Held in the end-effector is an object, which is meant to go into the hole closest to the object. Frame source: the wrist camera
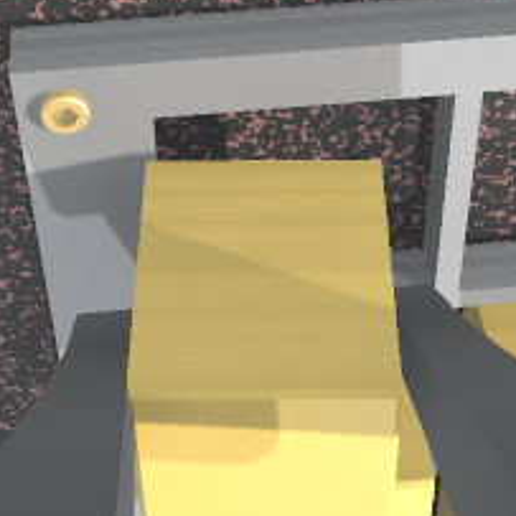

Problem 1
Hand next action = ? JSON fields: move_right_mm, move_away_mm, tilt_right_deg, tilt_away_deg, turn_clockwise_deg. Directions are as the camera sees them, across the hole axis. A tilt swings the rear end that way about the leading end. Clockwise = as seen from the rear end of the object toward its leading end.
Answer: {"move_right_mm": 5.2, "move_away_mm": -0.3, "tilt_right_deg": 6, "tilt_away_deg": 1, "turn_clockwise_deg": 0}

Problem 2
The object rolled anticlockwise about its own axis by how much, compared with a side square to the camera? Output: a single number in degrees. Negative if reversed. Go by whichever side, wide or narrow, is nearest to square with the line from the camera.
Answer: 1

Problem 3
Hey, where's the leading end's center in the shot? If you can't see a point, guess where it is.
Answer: (264, 237)

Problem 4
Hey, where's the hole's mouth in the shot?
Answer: (303, 212)

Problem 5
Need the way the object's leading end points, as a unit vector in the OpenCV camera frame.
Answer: [0.01, -0.67, 0.75]

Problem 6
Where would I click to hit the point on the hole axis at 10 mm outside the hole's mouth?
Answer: (314, 273)

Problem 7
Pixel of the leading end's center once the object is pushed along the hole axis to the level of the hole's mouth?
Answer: (262, 220)

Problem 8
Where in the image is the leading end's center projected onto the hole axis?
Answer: (306, 229)

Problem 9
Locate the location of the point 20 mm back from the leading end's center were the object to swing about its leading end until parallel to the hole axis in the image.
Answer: (283, 370)
